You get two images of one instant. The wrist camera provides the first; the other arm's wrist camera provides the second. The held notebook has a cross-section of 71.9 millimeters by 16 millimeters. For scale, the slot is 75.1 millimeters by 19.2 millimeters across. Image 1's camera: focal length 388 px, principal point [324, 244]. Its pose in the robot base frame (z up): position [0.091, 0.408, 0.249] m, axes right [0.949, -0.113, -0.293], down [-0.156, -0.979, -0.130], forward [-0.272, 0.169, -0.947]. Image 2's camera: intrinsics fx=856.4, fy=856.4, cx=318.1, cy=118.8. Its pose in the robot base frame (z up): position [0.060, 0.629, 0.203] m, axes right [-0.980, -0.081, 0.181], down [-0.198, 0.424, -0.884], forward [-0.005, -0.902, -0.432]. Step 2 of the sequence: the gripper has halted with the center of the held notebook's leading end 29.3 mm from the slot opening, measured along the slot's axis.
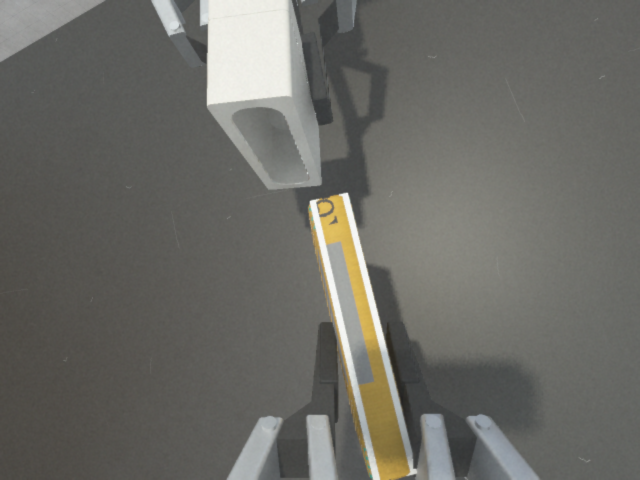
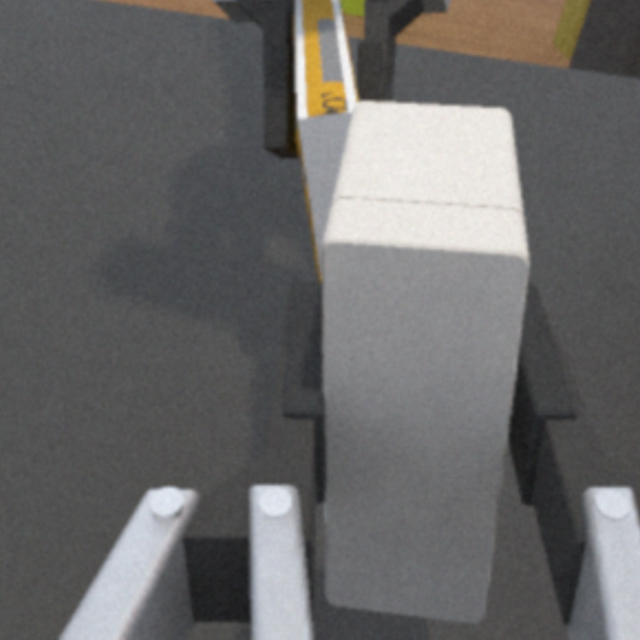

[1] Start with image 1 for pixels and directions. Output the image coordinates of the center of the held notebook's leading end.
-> [327, 221]
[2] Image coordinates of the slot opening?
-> [277, 154]
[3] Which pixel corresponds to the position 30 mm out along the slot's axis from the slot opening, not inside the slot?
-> [278, 219]
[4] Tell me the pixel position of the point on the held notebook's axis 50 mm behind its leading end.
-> [354, 332]
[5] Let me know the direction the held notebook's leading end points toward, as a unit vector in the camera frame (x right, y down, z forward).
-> [-0.22, -0.96, 0.19]
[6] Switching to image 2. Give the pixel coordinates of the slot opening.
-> [421, 285]
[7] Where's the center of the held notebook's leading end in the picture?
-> [343, 239]
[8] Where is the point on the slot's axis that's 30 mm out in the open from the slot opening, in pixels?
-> [425, 207]
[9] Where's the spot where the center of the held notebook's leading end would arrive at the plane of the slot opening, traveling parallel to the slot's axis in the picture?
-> [328, 317]
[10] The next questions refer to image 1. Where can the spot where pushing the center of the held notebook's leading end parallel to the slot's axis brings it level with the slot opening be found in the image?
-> [324, 160]
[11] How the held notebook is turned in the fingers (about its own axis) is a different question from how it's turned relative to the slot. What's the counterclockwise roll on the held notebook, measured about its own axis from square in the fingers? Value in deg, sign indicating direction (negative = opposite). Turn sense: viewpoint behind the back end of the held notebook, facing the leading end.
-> -0.4
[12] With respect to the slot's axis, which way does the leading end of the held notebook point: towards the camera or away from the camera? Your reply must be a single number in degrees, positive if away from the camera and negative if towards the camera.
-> -0.6
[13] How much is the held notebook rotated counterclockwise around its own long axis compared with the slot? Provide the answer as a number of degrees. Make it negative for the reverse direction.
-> -6.4
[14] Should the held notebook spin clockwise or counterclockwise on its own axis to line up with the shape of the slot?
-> counterclockwise
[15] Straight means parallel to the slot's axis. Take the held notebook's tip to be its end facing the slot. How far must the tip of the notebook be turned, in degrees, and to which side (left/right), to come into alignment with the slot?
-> 9.9 degrees, right
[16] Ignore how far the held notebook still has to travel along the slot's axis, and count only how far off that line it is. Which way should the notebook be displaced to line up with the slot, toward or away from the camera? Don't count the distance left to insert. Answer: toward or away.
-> toward
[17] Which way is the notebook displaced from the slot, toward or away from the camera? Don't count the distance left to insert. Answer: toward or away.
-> away
